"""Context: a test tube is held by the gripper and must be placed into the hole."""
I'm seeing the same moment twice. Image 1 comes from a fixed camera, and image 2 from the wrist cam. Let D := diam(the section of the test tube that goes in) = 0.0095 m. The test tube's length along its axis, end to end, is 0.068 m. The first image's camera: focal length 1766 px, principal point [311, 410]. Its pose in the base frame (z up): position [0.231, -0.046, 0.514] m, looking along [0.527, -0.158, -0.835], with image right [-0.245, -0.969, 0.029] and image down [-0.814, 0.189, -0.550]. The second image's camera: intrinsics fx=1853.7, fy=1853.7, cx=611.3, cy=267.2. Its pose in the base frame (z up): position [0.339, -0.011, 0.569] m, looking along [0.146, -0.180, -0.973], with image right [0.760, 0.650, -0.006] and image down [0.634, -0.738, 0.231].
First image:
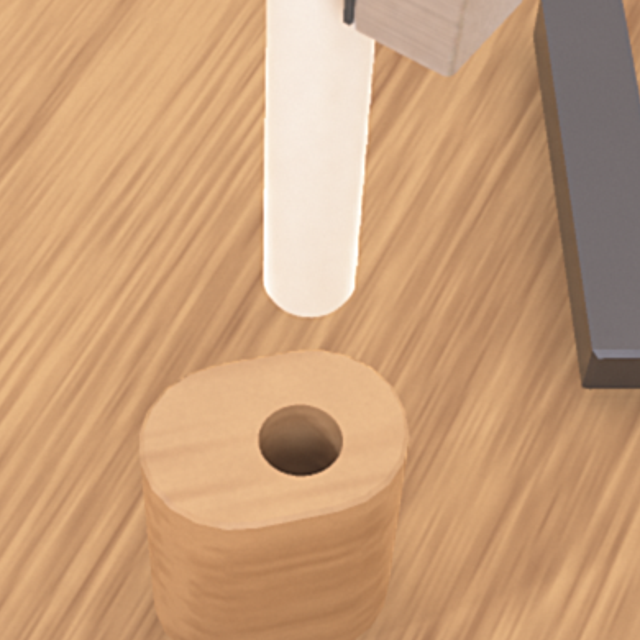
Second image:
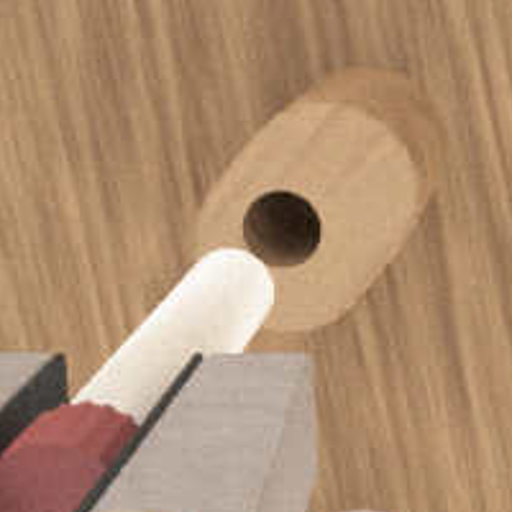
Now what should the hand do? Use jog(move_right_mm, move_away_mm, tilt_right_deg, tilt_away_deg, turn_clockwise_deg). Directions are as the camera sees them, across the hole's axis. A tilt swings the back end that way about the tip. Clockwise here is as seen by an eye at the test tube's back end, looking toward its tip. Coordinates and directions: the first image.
jog(-0.2, -0.1, 0, -1, 0)
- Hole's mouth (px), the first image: [300, 440]
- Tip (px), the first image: [309, 284]
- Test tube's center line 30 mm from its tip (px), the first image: [318, 77]
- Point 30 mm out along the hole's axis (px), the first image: [307, 284]
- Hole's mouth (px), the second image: [281, 229]
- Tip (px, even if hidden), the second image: [233, 288]
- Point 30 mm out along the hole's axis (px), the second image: [233, 286]
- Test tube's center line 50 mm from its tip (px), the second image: [116, 435]
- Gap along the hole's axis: 30.0 mm
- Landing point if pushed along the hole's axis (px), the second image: [281, 230]
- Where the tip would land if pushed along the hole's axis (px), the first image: [301, 439]
